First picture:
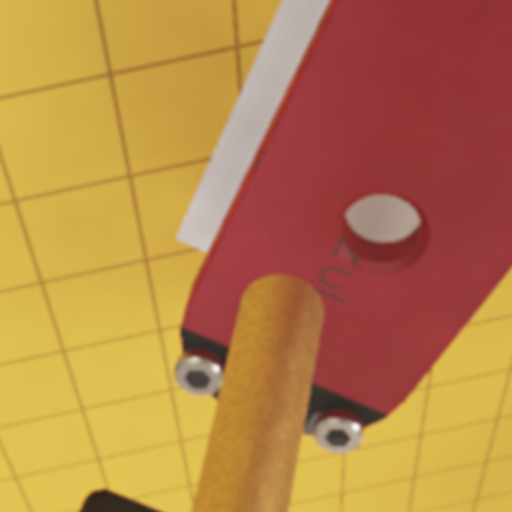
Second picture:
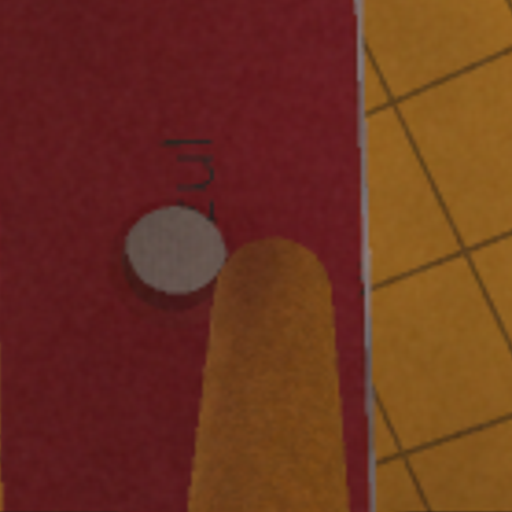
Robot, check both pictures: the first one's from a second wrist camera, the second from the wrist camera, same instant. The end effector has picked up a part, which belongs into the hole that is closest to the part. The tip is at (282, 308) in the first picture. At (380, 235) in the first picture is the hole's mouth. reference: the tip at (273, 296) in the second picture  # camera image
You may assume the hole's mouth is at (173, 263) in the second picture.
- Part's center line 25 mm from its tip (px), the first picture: (246, 480)
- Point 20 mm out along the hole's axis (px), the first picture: (363, 351)
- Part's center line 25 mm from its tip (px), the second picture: (269, 463)
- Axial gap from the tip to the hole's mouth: 15 mm
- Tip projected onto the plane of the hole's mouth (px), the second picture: (273, 226)
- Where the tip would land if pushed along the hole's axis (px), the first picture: (300, 223)
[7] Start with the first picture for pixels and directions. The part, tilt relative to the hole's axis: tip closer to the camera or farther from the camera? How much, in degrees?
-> Closer, 1°
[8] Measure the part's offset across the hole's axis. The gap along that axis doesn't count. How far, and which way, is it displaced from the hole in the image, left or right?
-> 9 mm left
